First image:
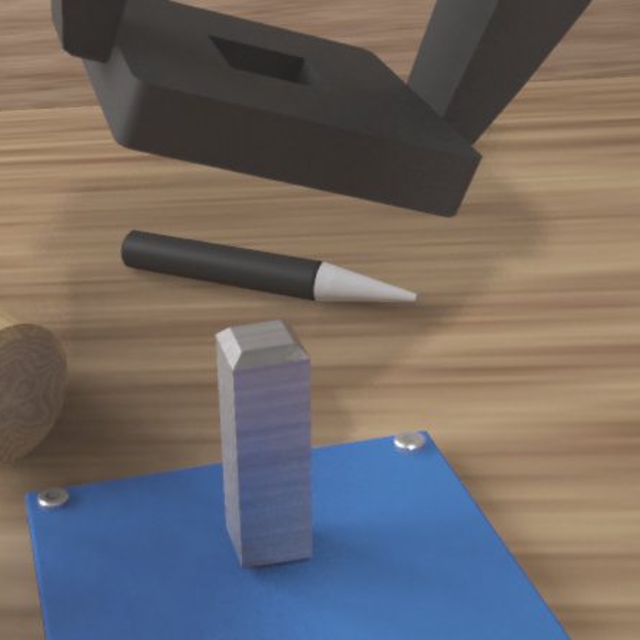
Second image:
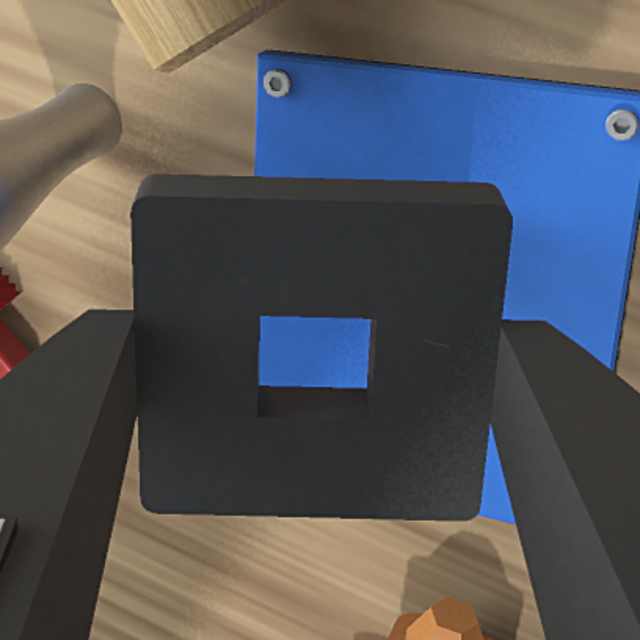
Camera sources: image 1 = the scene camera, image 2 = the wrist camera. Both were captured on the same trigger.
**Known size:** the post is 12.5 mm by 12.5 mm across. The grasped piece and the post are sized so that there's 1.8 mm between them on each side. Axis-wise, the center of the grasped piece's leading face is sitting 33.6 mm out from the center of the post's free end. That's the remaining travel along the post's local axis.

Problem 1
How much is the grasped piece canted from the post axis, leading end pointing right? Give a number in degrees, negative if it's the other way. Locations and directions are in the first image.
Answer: -21
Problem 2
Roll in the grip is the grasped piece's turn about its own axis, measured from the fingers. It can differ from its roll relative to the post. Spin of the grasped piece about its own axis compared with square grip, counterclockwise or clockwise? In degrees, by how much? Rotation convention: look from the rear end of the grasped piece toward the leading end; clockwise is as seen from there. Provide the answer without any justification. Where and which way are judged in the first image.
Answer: 0 deg
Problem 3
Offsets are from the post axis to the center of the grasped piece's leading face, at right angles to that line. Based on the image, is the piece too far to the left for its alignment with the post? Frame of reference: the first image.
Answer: Yes
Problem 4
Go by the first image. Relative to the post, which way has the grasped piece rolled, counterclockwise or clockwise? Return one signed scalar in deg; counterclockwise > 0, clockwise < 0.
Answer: 0
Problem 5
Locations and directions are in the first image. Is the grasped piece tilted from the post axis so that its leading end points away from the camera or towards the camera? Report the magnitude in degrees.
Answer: 3 deg towards
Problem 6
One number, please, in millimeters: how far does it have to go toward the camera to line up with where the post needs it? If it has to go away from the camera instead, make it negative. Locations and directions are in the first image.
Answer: +5.9 mm
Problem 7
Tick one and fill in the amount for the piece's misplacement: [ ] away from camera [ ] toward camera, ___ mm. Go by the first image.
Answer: Away from camera, 5.9 mm
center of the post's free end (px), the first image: x=261, y=335
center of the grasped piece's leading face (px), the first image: x=249, y=120
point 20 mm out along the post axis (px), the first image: x=257, y=219
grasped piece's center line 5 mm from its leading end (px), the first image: x=261, y=88
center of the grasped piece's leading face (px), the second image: x=314, y=339
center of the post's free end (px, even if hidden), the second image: x=374, y=293
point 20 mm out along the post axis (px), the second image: x=337, y=337
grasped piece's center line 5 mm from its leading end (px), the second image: x=315, y=355
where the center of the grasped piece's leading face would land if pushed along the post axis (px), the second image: x=380, y=262
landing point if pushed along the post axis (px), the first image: x=256, y=318
